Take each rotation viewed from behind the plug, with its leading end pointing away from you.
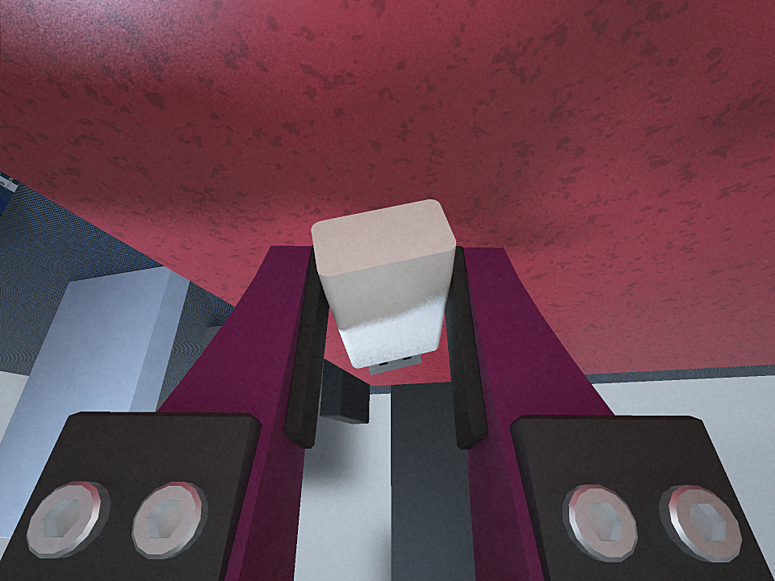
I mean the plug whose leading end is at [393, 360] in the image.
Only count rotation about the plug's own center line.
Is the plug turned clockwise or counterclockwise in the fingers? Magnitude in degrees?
counterclockwise, 13°
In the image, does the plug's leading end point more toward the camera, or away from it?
away
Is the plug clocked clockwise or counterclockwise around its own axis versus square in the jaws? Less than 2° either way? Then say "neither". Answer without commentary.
counterclockwise
